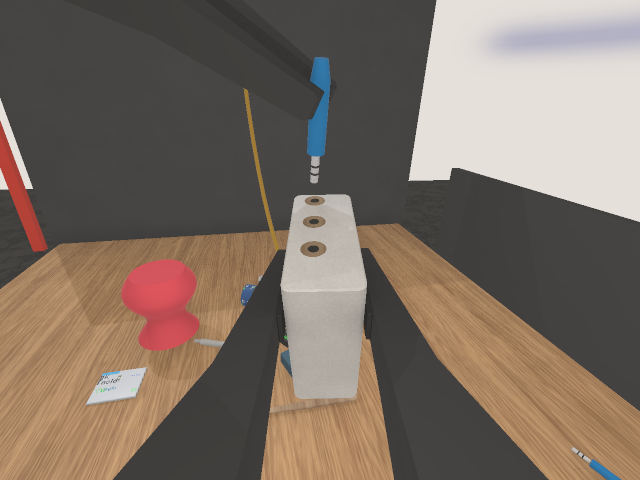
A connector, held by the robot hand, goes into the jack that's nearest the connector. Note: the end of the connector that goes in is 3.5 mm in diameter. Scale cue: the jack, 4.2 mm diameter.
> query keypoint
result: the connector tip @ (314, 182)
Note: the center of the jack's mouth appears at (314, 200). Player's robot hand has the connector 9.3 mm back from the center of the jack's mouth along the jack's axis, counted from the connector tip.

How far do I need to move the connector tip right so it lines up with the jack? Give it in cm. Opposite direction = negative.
+0.01

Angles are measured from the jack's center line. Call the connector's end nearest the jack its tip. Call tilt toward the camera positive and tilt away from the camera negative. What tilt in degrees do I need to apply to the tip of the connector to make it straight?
+5.7°

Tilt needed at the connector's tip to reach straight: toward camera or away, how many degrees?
Toward, 5.7°

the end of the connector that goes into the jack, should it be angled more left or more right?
right

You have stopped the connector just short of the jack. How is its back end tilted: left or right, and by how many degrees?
Right, 4.9°
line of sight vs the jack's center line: 62.5°
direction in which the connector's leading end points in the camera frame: [-0.08, 0.78, 0.63]
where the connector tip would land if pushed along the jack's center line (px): (314, 200)
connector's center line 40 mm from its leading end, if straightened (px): (310, 82)
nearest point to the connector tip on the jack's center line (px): (314, 182)
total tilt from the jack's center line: 7.4°
